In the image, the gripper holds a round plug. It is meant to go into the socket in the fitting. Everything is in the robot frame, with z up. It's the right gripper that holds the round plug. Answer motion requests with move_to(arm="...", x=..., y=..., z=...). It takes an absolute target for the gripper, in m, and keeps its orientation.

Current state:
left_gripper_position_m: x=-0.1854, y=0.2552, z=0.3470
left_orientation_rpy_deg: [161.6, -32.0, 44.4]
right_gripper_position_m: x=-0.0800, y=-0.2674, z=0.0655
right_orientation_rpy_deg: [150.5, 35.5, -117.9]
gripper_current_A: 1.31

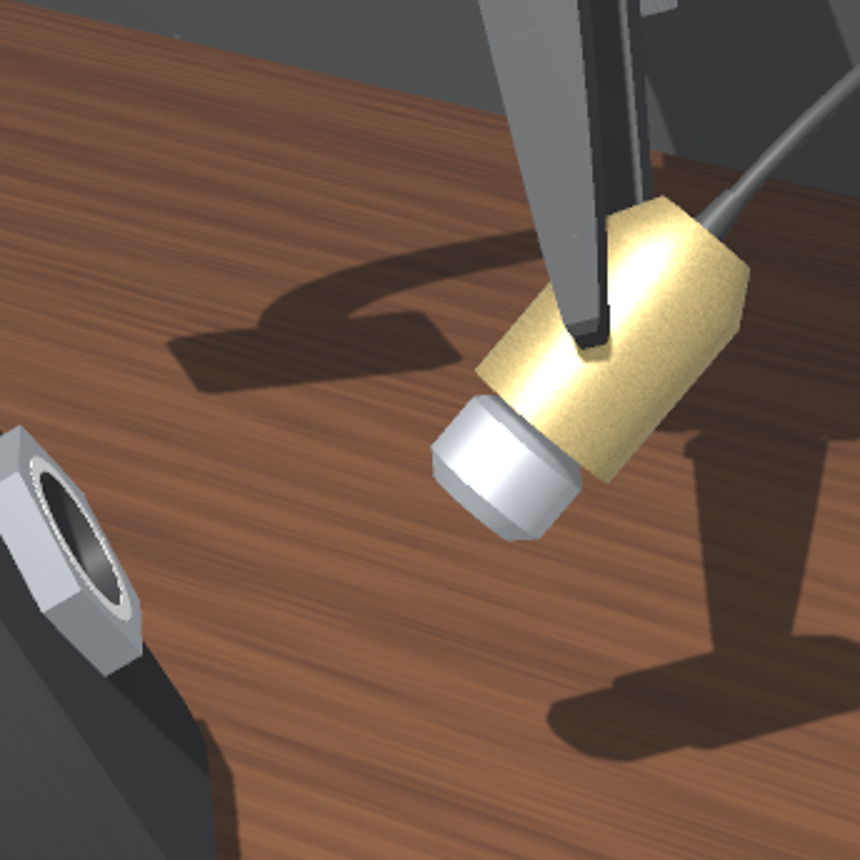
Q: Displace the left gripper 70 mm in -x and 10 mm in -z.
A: move_to(arm="left", x=-0.2554, y=0.2552, z=0.3370)
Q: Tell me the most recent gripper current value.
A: 1.31 A
